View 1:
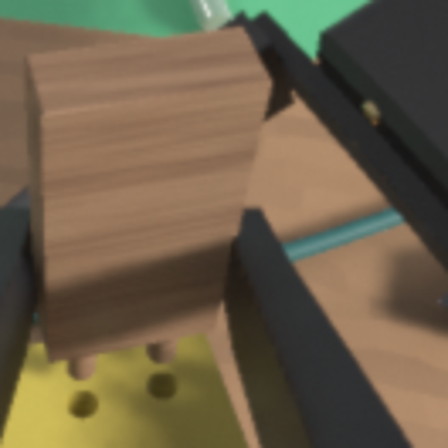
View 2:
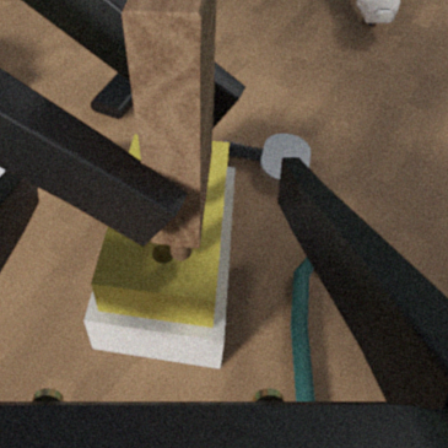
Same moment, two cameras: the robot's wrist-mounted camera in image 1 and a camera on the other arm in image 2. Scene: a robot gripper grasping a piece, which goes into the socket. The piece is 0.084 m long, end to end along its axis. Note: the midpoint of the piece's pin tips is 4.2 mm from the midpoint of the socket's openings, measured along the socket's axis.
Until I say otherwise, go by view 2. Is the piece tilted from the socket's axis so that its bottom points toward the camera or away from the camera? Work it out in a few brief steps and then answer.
If it were straight, the piece would be seen about 35° from end-on
It's seen about 34° from end-on
Its top leans 35 - 34 = 1° toward the camera, so its bottom points away from the camera
Final answer: away
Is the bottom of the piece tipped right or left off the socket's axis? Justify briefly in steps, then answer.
Bottom at [185, 227]
50 mm back along its center line: [181, 105]
If it were straight, that would be at [186, 101]
The difference has a component of 5.7 px left
At about 4.3 px/mm, that's 5.7 / 4.3 = 1.3 mm
Its top leans asin(1.3 / 50) = 1° that way, so its bottom points right
Final answer: right
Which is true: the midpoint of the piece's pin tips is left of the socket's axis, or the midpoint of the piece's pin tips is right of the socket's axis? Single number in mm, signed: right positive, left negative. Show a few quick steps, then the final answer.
Bottom at [185, 227], socket at [167, 229]
Gap along the axis ≈ 4.2 mm
Pushed straight in, it lands at [185, 235]
Its miss has a component of 17.7 px right
Scale that way ≈ 3.17 px/mm
Offset = 17.7 / 3.17 = 5.6 mm
Final answer: 5.6
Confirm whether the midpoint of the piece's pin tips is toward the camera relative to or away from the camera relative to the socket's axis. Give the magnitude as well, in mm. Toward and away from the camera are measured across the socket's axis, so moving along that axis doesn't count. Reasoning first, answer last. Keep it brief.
View 2: bottom at [185, 227], socket at [167, 229]
View 1: bottom at [120, 361], socket at [122, 394]
Let g be the gap along the axis, d the offset away from view 2's camera, and s the offset to the right in view 2
s ≈ 5.6 mm
In view 2 it looks 0.6 mm out along the axis: 0.57 g + 0.82 d - 0.03 s = 0.6
In view 1 it looks 7.2 mm out along the axis: 0.47 g - 0.37 d + 0.8 s = 7.2
Solving: g = 4.2 mm, d = -2.0 mm
Final answer: toward, 2.0 mm
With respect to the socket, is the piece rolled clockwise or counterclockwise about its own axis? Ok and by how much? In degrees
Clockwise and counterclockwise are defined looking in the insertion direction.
clockwise, 1°
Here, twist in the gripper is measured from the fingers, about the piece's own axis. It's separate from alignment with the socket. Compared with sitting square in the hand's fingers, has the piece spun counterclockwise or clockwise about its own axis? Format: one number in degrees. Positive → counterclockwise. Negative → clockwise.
15
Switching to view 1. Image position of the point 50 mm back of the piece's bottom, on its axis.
[134, 215]
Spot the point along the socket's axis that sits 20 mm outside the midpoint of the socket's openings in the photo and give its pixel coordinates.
[123, 346]
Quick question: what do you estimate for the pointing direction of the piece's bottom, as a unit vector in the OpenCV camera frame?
[-0.05, 0.66, 0.75]
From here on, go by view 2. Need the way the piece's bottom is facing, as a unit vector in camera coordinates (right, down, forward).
[0.06, 0.70, 0.71]
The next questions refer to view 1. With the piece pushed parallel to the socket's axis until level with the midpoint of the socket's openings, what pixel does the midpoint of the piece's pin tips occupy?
[120, 370]
